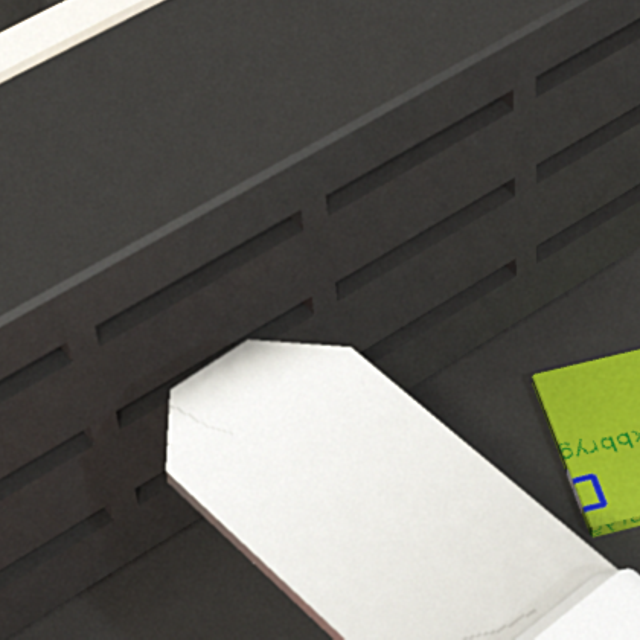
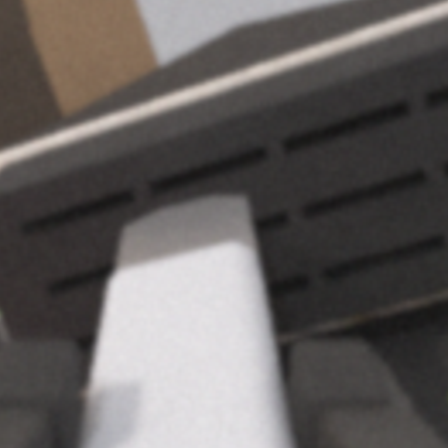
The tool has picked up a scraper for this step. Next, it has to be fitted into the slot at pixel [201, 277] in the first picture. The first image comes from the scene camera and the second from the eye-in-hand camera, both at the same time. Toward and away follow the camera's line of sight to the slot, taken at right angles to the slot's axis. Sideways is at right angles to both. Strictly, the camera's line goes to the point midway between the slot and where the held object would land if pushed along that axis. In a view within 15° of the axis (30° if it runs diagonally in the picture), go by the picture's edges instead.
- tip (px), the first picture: [210, 367]
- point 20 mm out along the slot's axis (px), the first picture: [313, 399]
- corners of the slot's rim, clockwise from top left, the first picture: [94, 326], [301, 209], [303, 230], [99, 346]
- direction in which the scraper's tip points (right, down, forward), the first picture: [-0.68, -0.52, 0.52]
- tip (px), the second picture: [185, 205]
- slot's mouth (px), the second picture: [207, 171]
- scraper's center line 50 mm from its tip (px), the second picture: [185, 296]
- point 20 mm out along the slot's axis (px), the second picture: [197, 202]
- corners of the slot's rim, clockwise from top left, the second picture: [145, 183], [265, 144], [270, 160], [151, 198]
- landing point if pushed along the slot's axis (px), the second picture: [189, 192]
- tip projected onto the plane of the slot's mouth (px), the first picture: [166, 318]

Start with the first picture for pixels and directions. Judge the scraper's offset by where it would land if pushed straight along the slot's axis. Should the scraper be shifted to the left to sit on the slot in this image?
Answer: No

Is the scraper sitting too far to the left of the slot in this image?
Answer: Yes

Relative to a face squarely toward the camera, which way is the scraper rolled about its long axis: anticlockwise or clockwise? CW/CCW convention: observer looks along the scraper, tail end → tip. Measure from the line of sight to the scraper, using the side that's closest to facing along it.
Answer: clockwise

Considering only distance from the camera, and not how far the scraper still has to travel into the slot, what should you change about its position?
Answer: Move it closer to the camera

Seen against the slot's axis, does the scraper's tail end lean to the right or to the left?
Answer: right

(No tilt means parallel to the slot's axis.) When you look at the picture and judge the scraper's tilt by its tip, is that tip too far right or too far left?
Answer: The tip is too far left.

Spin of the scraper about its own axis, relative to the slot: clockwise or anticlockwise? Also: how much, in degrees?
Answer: clockwise, 5°

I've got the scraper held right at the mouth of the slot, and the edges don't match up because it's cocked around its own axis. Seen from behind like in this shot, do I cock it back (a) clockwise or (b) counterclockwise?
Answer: b
